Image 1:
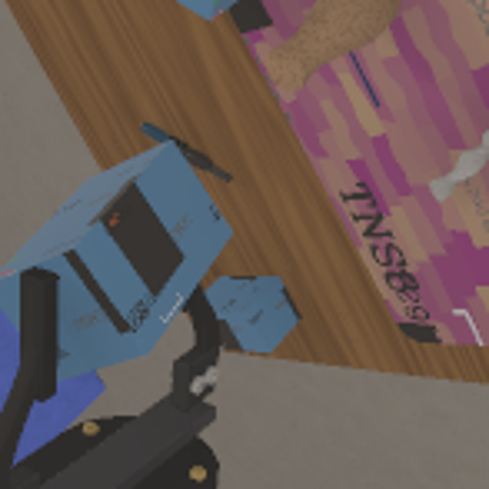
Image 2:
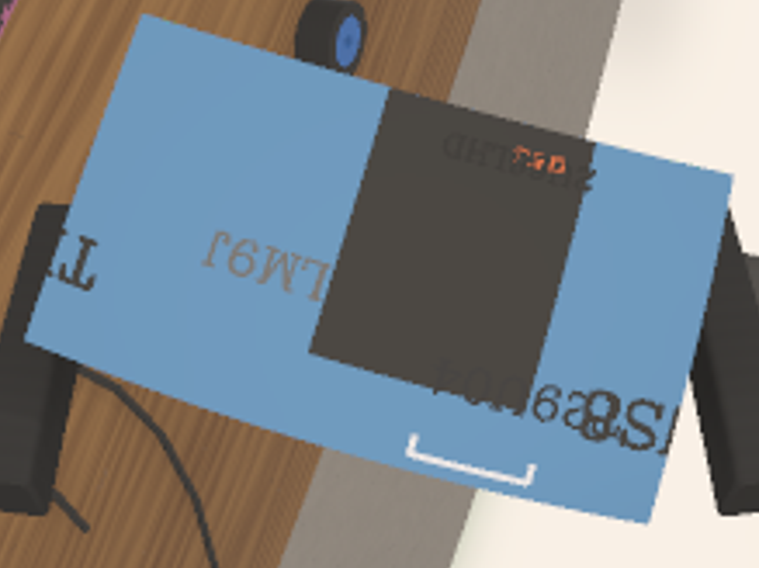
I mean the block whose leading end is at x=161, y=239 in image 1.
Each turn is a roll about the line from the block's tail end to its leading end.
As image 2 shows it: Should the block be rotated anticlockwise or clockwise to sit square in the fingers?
anticlockwise

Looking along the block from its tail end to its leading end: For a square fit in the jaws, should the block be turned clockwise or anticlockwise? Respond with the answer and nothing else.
anticlockwise

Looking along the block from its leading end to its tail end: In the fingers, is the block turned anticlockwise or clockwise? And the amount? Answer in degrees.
anticlockwise, 16°

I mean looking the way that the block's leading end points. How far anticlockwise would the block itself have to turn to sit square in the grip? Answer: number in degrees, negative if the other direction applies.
16
